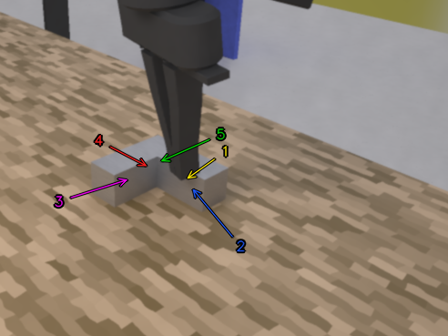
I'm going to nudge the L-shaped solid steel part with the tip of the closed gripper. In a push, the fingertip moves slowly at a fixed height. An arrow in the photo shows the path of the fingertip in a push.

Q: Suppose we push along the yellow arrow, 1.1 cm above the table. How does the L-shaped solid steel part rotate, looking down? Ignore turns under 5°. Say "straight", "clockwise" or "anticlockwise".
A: clockwise

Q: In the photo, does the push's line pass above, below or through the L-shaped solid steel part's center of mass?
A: Below it

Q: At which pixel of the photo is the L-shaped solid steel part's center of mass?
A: (159, 172)

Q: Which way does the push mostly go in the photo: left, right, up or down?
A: left
